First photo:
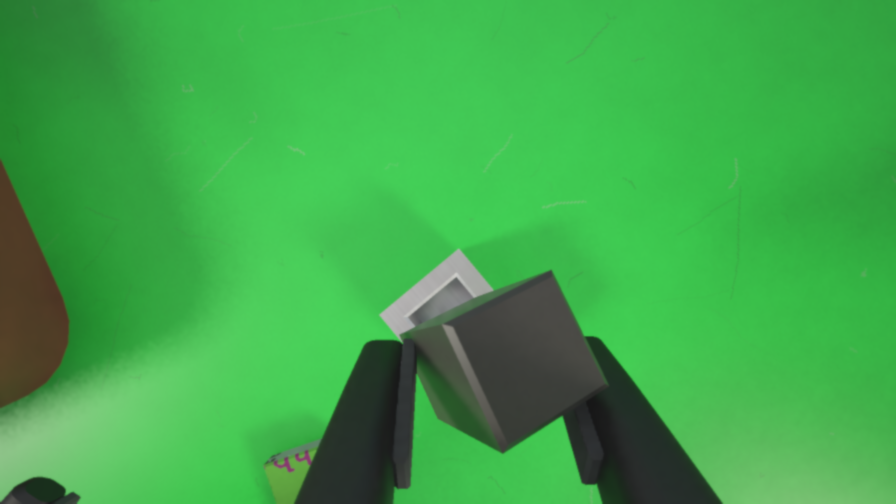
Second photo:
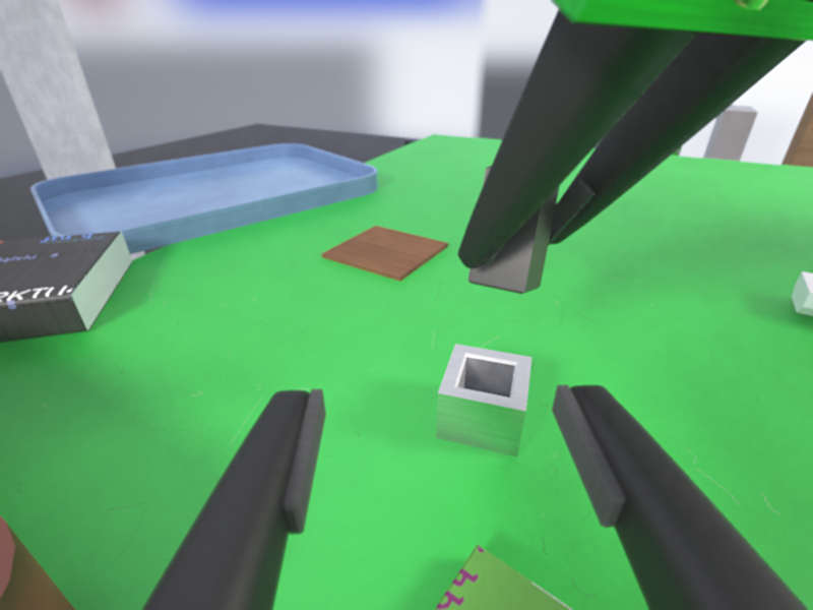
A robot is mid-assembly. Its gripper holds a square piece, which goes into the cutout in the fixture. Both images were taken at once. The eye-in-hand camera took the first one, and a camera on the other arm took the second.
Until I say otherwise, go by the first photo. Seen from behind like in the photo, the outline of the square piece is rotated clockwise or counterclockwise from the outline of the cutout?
clockwise
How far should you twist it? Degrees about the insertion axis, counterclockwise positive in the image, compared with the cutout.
+15
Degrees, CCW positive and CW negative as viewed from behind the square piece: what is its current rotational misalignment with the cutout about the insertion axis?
-15°
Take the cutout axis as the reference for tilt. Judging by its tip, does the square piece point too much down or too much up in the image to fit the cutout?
down
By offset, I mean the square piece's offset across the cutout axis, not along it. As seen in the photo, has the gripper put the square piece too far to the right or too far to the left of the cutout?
It has put it too far to the right.
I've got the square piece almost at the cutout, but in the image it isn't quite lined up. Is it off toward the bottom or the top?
bottom
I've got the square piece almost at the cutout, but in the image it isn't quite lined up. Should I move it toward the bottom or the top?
top
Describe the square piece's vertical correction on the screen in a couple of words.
Move it up
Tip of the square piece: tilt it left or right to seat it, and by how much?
Right by 16°
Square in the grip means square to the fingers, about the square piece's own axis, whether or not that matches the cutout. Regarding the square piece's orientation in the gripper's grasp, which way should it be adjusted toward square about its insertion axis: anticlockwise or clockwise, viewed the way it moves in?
Clockwise
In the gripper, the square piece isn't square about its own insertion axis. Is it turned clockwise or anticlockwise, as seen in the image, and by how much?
anticlockwise, 25°
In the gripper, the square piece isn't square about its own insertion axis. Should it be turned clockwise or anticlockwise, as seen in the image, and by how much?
clockwise, 25°
